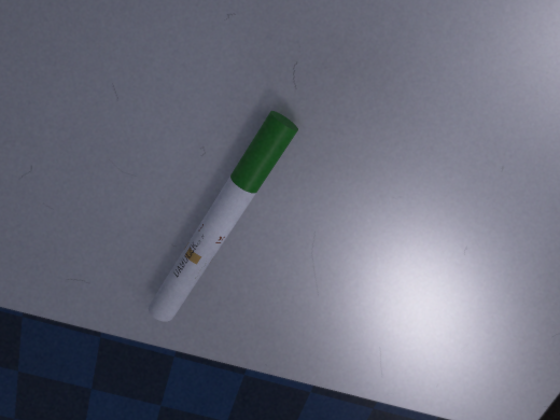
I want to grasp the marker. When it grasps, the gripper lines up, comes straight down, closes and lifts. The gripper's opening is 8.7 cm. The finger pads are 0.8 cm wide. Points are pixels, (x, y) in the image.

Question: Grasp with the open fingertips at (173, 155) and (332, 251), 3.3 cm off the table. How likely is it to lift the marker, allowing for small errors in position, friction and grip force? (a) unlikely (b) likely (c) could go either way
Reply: a
